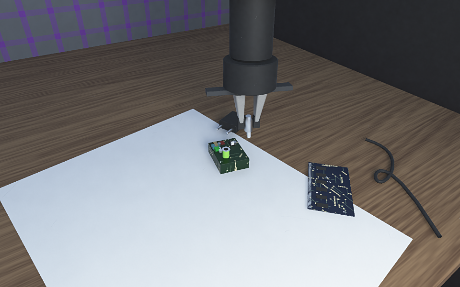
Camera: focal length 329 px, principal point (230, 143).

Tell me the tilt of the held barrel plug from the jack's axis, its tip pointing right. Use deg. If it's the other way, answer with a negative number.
+4
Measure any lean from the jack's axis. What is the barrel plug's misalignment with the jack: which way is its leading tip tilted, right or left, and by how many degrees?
Right, 4 degrees
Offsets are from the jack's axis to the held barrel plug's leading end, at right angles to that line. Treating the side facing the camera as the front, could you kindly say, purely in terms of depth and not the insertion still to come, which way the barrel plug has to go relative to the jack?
Toward the front
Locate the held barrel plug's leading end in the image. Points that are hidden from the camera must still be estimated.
(248, 137)
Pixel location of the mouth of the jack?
(226, 149)
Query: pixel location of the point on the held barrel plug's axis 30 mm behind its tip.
(248, 117)
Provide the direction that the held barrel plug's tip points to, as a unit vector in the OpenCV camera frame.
[0.05, 0.80, 0.59]
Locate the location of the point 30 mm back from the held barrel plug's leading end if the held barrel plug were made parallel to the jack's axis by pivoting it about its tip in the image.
(250, 117)
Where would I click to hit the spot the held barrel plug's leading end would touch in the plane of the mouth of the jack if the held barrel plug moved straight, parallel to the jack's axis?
(248, 146)
